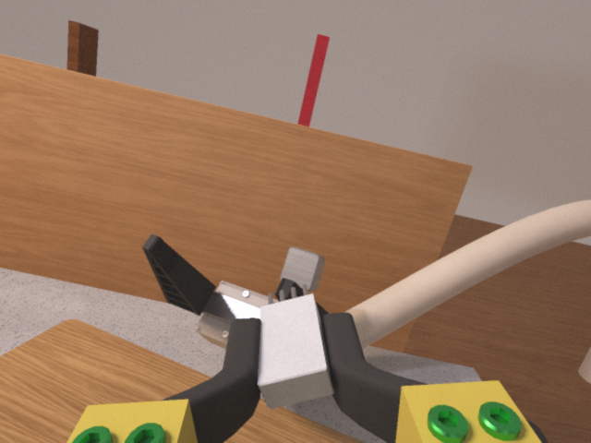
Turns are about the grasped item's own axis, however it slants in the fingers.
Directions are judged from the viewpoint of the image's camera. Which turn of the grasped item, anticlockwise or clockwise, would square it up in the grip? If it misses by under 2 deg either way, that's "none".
clockwise

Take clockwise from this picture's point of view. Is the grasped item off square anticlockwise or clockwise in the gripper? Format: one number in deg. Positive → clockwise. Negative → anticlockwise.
-12
